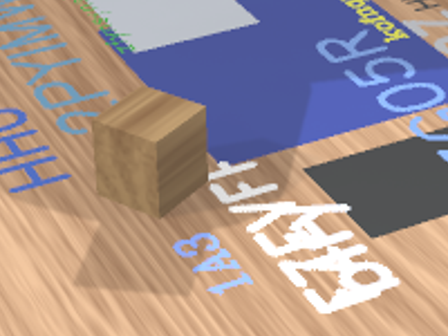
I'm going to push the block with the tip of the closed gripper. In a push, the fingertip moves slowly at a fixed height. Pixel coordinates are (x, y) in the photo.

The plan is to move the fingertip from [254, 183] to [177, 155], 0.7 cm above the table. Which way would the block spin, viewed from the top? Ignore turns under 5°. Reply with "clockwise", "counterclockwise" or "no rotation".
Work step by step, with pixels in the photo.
In the photo, it goes mostly left.
The center of mass is at [151, 150]. Projected to the push's height, it's at [151, 165].
The push's line passes above the center of mass.
Pushing left, above the center of mass, turns it counterclockwise.
Answer: counterclockwise
